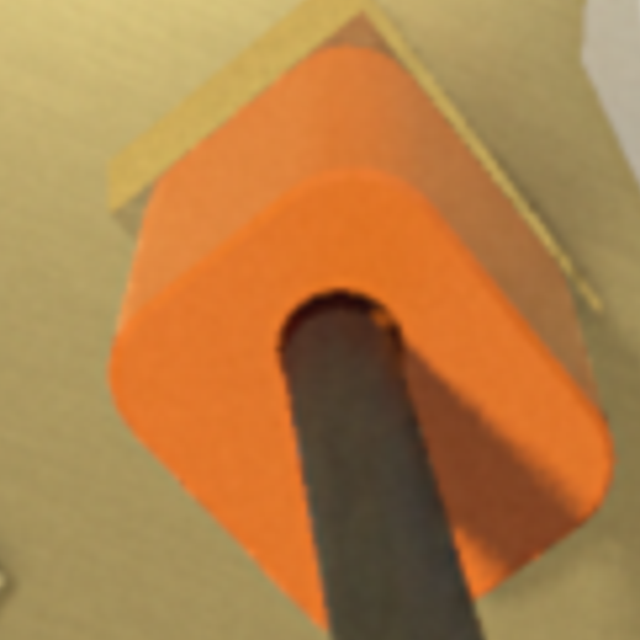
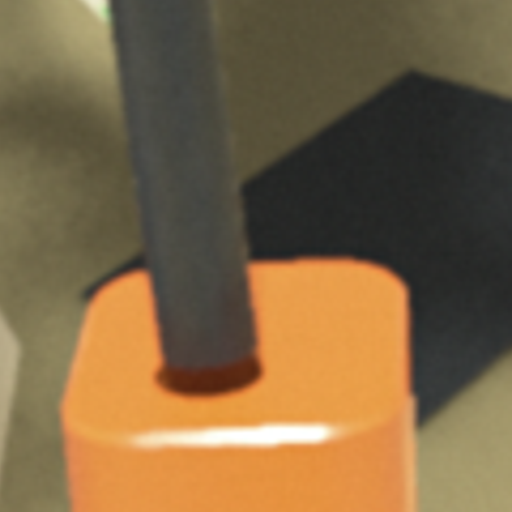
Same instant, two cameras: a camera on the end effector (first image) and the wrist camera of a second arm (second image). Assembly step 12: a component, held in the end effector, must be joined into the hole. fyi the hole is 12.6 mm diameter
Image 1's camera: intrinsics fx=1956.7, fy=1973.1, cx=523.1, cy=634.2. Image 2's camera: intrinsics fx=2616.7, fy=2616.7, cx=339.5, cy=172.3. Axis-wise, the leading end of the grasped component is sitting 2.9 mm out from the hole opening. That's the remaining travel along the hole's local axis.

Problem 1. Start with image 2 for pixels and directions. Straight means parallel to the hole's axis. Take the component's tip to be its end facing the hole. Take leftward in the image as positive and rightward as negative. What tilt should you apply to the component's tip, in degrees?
3°
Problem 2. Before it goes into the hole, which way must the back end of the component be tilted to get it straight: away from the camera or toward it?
The back end must be tilted 4° toward the camera.
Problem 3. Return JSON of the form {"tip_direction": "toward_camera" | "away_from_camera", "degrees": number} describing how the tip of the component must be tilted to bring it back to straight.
{"tip_direction": "away_from_camera", "degrees": 4}
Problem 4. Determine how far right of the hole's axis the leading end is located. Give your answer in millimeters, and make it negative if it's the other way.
+0.3
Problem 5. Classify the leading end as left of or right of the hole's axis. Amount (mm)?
right, 0.3 mm
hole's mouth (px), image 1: (341, 350)
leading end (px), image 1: (341, 366)
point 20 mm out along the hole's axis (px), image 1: (342, 437)
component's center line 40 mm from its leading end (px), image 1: (389, 566)
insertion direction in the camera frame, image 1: [-0.08, -0.50, 0.86]
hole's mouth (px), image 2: (209, 373)
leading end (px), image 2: (209, 348)
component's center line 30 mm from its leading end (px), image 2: (172, 88)
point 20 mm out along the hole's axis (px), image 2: (195, 206)
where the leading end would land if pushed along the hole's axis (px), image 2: (211, 372)
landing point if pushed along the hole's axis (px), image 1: (341, 354)
